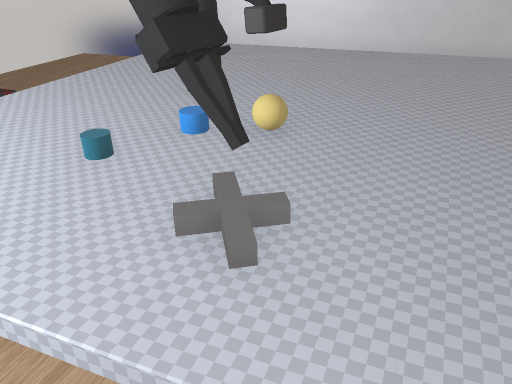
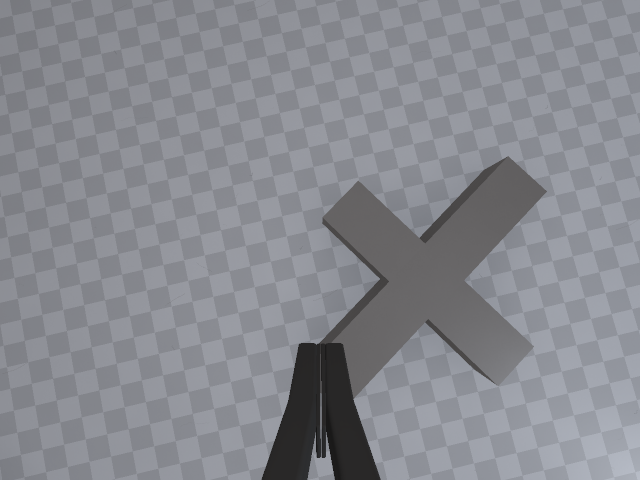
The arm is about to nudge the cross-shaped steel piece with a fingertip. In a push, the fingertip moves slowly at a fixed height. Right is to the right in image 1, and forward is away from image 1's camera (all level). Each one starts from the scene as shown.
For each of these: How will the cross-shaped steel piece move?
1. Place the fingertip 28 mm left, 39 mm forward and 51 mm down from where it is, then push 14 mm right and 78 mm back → It slides along with almost no turn.
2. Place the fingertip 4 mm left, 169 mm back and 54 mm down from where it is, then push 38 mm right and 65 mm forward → It slides, and turns counterclockwise by about 25° (seen from above).
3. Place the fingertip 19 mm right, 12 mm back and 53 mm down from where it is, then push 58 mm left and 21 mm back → It slides, and turns counterclockwise by about 35° (seen from above).
